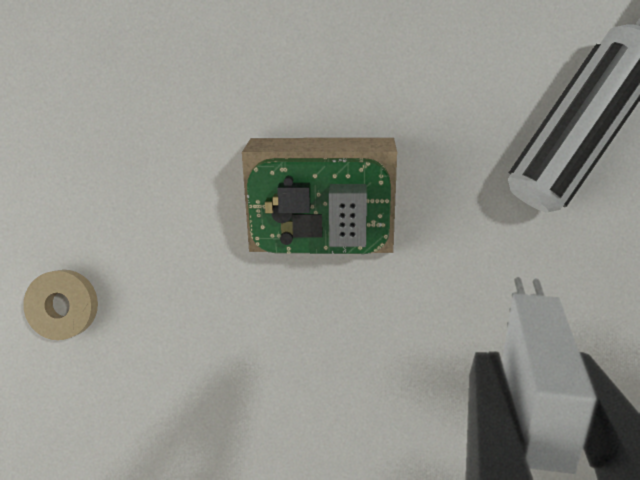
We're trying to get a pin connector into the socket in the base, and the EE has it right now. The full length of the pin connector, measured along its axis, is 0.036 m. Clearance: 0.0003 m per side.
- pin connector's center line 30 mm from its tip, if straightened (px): (572, 402)
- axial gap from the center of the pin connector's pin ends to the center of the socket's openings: 81 mm
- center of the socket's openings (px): (347, 220)
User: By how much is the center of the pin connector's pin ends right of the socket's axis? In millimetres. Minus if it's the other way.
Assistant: 39
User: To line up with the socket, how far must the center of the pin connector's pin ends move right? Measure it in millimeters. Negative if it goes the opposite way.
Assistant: -39
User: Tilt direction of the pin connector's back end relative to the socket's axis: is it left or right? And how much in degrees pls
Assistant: left, 6°
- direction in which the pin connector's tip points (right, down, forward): [0.16, -0.44, 0.88]
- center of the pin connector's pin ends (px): (522, 303)
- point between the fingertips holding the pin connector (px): (526, 359)
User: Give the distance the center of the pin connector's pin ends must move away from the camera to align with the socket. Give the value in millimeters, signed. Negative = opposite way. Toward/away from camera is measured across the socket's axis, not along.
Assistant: 8
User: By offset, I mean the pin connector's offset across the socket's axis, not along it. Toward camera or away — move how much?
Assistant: 8 mm away from the camera.
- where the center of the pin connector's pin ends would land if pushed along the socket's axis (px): (459, 175)
